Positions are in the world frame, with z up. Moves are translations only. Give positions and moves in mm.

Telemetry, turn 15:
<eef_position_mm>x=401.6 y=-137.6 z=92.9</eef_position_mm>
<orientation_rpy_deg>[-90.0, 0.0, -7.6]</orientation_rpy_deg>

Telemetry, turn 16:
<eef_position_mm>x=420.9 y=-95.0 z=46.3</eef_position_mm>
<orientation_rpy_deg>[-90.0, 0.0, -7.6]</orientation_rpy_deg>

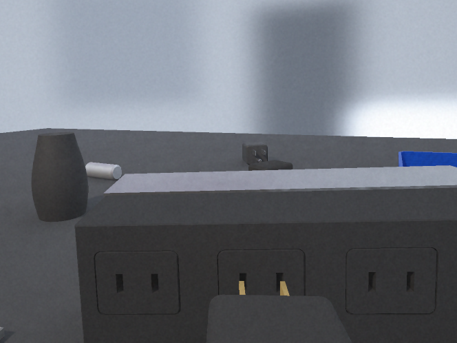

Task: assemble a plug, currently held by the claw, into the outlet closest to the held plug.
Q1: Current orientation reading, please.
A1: [-90.0, 0.0, -7.6]

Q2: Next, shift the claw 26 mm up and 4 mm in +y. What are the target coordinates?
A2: x=420.9 y=-91.0 z=72.3

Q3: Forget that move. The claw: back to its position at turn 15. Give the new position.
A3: x=401.6 y=-137.6 z=92.9
